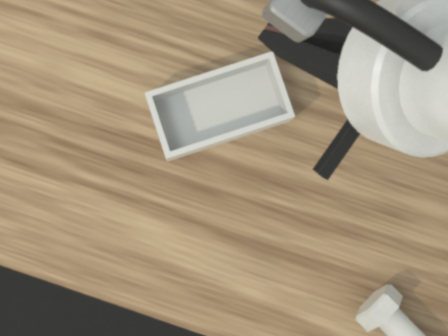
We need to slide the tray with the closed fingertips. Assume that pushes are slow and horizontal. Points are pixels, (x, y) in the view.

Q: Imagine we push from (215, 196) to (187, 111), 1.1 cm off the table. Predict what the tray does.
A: It slides, and turns clockwise by about 35° (seen from above).
